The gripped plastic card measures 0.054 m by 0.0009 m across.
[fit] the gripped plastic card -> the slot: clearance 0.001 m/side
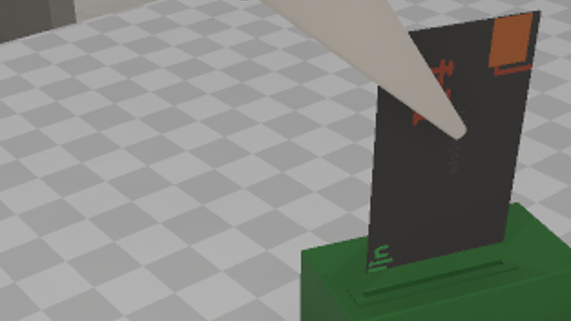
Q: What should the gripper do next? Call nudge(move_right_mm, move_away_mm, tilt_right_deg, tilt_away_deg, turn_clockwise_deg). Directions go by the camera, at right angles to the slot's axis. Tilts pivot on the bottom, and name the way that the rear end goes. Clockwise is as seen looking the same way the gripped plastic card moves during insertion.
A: nudge(0.1, 0.0, 0, 0, 0)
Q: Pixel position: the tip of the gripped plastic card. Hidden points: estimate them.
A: [436, 256]
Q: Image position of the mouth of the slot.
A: [434, 277]
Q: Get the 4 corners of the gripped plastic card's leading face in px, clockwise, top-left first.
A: [369, 271], [498, 241], [500, 242], [370, 272]
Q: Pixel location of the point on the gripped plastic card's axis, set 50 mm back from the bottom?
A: [450, 129]
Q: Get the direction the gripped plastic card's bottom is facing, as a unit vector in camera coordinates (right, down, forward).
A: [0.03, 0.82, 0.56]
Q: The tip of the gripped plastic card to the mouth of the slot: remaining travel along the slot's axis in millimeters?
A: 8.9 mm
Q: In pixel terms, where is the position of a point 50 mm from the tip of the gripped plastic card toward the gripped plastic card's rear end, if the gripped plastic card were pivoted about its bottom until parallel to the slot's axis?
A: [450, 129]
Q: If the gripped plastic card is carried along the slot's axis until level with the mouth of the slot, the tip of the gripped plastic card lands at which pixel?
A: [433, 277]
